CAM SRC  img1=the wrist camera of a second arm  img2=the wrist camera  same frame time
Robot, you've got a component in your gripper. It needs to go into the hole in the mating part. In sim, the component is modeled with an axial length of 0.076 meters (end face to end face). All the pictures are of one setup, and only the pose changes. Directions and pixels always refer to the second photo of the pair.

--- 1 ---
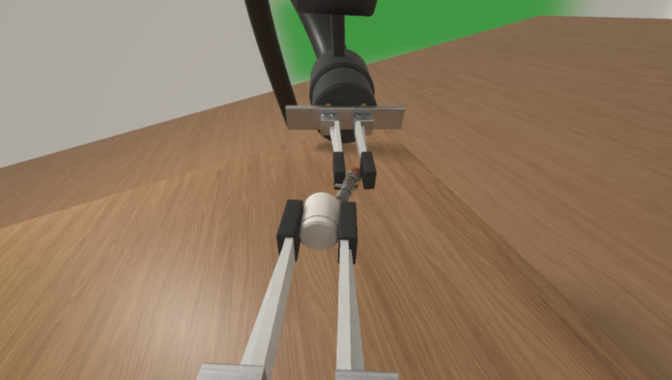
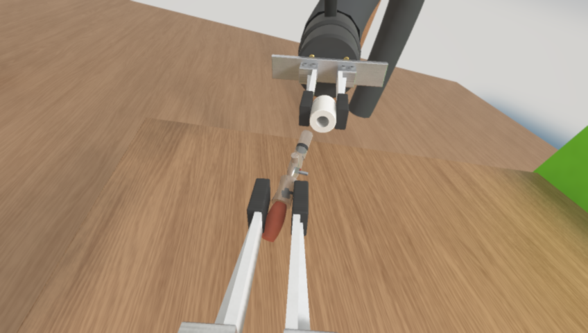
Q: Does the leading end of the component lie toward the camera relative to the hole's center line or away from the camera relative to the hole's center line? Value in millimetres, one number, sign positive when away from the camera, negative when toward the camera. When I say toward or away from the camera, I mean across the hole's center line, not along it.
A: 5
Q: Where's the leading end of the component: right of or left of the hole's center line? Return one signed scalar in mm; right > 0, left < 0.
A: -9
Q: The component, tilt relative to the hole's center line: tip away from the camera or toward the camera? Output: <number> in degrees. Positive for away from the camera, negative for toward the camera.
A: -17
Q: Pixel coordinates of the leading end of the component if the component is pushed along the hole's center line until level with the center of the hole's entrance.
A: x=308, y=125
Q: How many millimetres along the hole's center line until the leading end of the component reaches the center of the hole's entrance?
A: 11 mm

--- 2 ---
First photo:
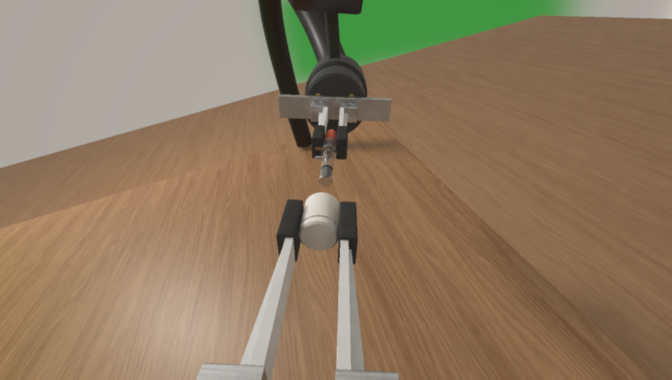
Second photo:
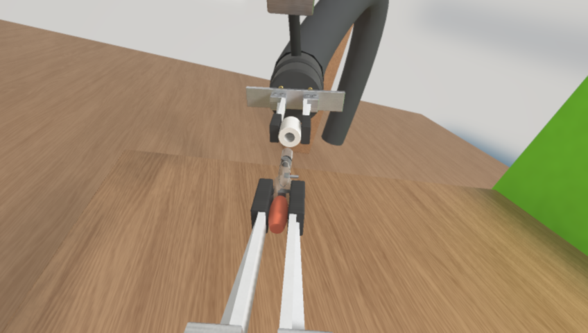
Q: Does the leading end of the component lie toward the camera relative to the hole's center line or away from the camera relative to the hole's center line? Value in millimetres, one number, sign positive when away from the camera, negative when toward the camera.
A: 0
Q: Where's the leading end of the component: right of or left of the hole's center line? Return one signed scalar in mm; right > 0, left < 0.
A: 0
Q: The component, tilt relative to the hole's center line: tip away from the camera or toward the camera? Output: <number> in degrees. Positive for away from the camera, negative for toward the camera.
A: 0
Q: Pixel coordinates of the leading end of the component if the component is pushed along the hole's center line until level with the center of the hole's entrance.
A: x=289, y=137
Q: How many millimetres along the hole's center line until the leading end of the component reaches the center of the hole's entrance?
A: 25 mm

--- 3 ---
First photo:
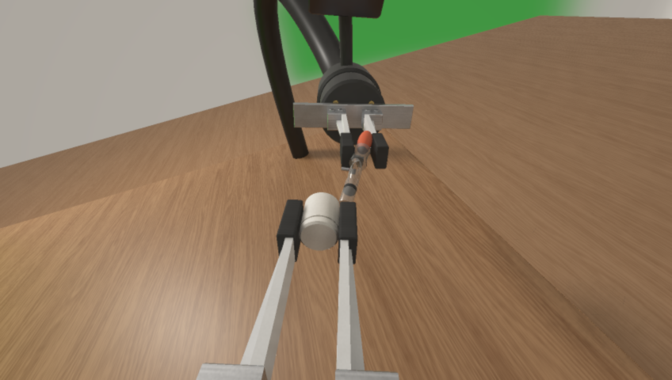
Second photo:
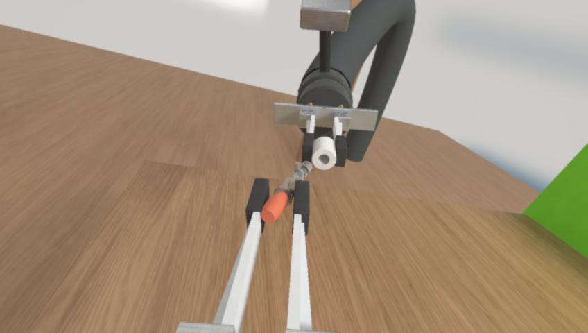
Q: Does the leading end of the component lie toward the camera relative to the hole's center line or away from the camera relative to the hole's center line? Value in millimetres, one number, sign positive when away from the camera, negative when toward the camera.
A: 3
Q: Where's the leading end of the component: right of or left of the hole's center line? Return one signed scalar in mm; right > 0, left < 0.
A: -12
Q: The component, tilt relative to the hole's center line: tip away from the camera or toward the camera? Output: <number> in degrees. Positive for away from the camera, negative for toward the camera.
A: 10
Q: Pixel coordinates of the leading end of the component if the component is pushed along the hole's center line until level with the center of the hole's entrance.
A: x=307, y=161
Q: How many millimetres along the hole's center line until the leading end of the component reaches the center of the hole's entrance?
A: 6 mm
